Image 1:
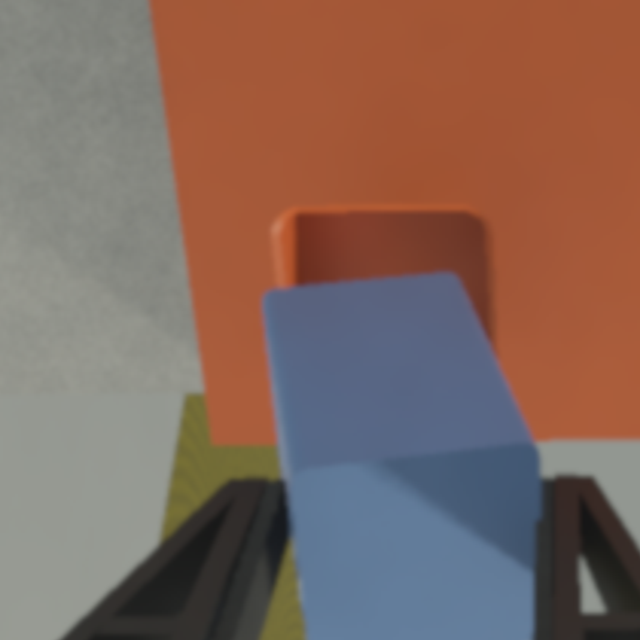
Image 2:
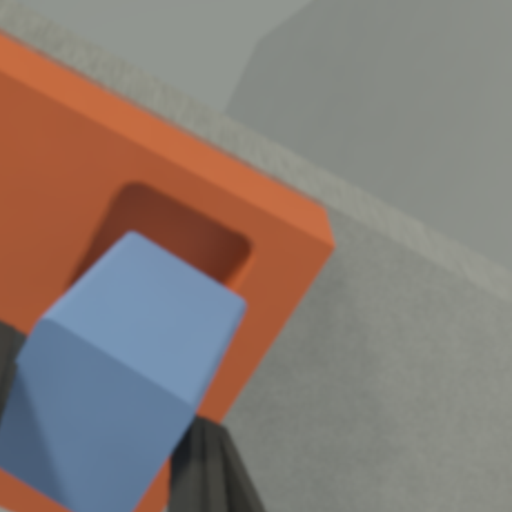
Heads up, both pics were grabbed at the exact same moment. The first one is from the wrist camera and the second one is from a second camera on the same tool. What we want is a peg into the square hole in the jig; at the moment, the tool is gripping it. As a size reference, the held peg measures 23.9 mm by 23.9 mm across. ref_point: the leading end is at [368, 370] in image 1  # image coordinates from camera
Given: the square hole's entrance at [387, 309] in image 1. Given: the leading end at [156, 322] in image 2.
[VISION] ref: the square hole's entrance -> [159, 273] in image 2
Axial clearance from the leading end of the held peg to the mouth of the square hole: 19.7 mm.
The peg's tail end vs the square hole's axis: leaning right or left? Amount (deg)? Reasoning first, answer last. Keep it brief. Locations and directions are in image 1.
Leading end at [368, 370]
30 mm back along its center line: [403, 490]
If it were straight, that would be at [336, 491]
The difference has a component of 64.3 px right
At about 9.51 px/mm, that's 64.3 / 9.51 = 6.8 mm
Its tail end leans asin(6.8 / 30) = 13° that way, so its leading end points left
=> Right, 13 deg
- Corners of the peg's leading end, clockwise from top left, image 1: [260, 290], [460, 271], [467, 443], [280, 466]
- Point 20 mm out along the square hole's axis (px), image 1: [371, 372]
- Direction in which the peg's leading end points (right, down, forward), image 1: [-0.24, -0.48, 0.85]
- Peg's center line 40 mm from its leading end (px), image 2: [88, 417]
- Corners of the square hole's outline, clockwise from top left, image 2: [127, 178], [258, 246], [188, 359], [62, 298]
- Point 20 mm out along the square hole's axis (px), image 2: [155, 321]
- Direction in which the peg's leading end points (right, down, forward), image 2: [0.18, -0.36, 0.92]
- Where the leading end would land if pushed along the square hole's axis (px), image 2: [160, 274]
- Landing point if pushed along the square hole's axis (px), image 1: [385, 308]

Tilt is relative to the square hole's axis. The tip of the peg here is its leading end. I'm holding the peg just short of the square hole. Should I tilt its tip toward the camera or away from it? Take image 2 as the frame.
Toward the camera.

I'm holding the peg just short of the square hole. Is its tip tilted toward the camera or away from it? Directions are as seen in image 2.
Away from the camera.

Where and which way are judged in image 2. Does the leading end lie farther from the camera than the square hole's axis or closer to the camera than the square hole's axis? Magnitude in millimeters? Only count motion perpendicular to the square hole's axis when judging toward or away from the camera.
Farther, 0.3 mm

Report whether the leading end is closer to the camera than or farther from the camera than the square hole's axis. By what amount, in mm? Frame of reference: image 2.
Farther, 0.3 mm
